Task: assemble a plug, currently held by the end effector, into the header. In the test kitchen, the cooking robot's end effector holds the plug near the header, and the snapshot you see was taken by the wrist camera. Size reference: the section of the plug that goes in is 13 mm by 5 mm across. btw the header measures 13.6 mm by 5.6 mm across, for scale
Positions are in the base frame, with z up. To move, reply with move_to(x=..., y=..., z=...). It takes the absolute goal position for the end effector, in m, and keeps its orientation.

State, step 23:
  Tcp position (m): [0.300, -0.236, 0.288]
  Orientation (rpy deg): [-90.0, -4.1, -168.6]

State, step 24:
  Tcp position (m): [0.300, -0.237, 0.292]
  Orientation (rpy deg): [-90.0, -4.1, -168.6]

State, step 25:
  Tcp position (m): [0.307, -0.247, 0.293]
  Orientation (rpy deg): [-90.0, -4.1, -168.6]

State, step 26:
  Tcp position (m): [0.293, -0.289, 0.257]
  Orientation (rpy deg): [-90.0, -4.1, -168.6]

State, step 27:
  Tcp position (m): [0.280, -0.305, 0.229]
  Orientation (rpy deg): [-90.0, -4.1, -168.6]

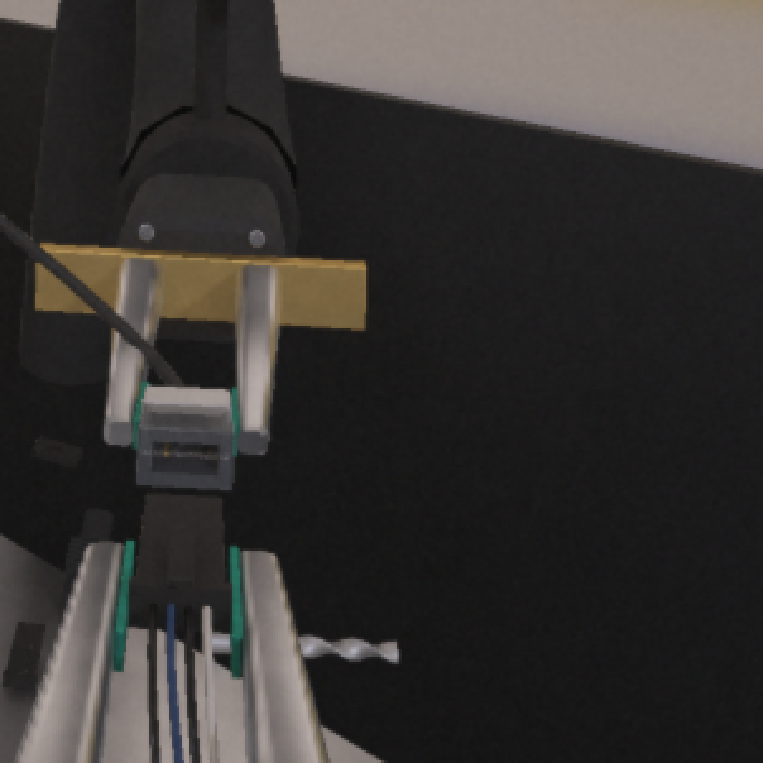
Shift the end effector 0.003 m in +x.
move_to(x=0.283, y=-0.305, z=0.229)
